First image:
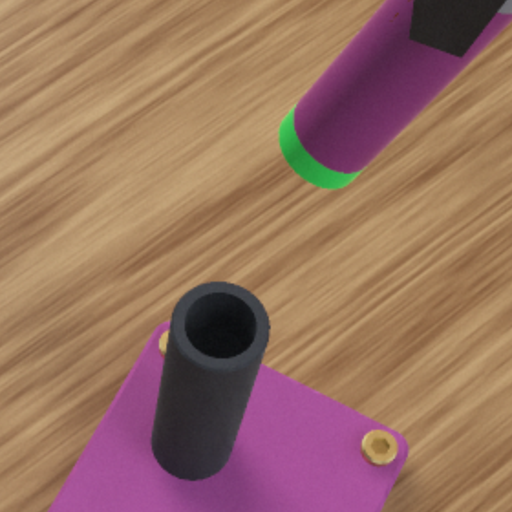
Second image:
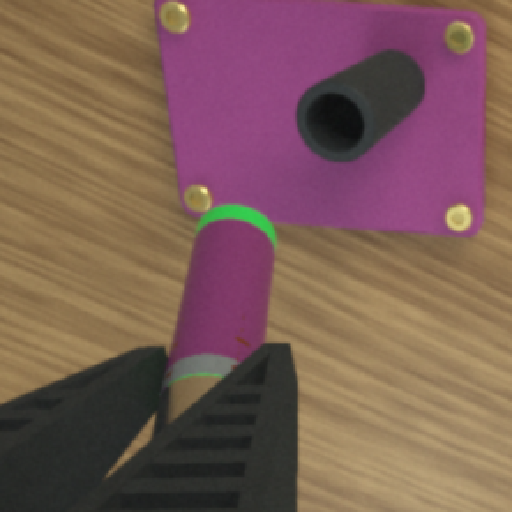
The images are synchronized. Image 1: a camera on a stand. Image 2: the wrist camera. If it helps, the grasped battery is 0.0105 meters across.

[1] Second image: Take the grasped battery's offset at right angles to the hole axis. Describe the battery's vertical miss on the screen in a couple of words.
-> Too far down

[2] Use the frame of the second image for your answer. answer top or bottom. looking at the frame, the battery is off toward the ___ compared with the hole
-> bottom

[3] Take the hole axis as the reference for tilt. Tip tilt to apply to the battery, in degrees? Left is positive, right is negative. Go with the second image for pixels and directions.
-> -12°

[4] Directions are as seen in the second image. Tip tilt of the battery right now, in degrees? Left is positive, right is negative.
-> +12°

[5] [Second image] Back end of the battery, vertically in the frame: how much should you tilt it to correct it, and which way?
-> 18°, up

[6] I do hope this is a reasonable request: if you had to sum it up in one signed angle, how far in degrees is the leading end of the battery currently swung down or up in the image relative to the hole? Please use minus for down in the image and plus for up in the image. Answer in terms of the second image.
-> +18°
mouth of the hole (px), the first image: [220, 325]
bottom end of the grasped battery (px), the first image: [316, 150]
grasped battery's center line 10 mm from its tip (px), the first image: [365, 98]
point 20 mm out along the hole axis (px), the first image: [236, 260]
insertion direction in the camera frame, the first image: [-0.04, 0.32, 0.95]
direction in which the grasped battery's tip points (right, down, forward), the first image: [-0.41, 0.35, 0.85]
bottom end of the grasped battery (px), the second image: [237, 235]
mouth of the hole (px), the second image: [335, 122]
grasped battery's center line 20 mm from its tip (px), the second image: [222, 327]
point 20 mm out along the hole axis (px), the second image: [301, 145]
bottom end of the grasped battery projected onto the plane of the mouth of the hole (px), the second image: [338, 155]
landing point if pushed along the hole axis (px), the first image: [256, 342]

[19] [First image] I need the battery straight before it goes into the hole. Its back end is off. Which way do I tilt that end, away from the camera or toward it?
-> Toward the camera.

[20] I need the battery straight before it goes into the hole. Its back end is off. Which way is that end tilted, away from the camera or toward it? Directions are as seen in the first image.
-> Away from the camera.
